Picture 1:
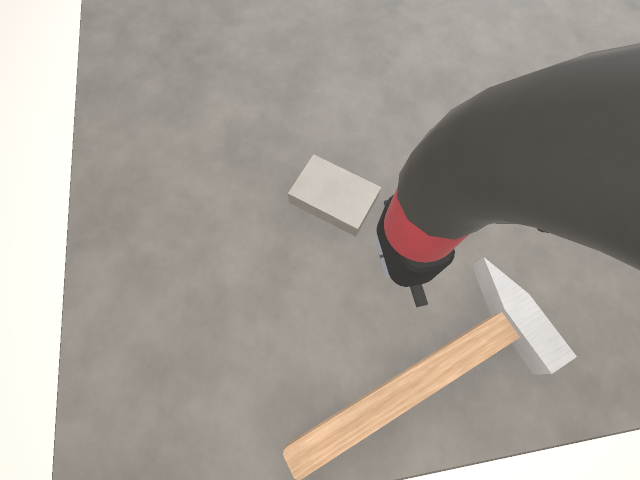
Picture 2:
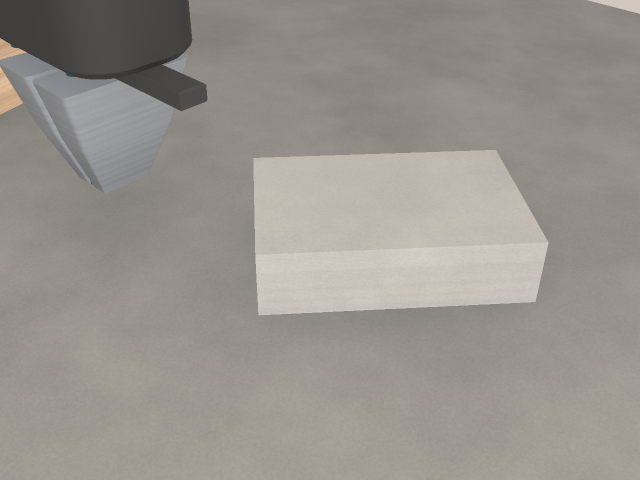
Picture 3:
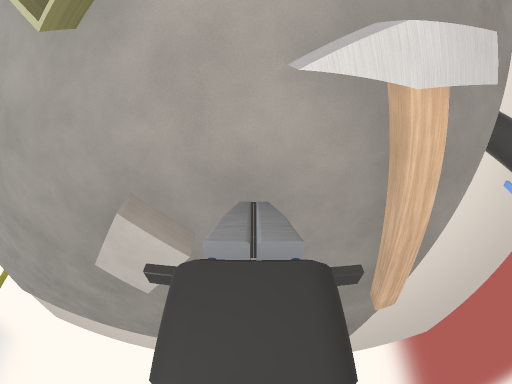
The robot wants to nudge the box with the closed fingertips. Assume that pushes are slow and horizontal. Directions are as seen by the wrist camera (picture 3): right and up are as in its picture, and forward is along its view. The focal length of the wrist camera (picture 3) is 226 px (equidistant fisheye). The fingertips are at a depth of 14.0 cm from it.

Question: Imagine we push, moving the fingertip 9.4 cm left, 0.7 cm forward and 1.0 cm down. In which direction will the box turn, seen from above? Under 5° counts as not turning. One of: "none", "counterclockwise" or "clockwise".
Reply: counterclockwise
